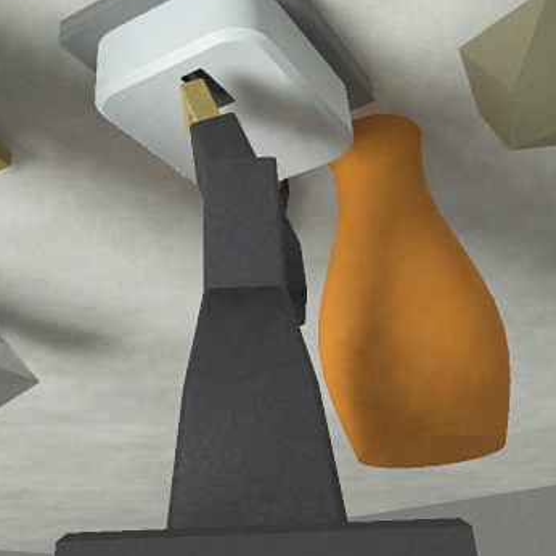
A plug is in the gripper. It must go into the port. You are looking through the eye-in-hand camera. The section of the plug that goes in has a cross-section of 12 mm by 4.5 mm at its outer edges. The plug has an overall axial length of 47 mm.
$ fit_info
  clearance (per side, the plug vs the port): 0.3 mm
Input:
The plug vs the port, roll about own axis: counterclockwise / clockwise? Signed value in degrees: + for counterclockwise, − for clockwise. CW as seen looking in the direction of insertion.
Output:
-31
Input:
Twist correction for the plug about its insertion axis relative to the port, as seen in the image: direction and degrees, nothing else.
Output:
counterclockwise 31°
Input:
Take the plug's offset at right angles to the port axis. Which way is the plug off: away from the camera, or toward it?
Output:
toward
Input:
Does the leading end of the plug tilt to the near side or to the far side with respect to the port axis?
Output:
Far side
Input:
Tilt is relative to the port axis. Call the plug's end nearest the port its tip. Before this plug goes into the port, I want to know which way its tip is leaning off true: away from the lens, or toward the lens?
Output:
Away from the lens
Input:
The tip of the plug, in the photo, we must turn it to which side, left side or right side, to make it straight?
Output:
right
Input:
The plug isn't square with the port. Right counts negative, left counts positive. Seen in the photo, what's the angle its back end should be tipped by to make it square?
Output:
16°
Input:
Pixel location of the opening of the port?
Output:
[208, 89]
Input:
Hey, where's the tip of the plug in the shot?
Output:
[194, 104]
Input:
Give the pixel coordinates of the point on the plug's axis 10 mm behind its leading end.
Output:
[210, 140]
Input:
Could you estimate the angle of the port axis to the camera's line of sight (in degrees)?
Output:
51
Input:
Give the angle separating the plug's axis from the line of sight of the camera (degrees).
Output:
45
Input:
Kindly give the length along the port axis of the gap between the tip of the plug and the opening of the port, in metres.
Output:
0.0074
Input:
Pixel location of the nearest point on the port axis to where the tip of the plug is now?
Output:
[210, 119]
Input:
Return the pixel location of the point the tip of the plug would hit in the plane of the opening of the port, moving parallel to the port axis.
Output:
[193, 73]
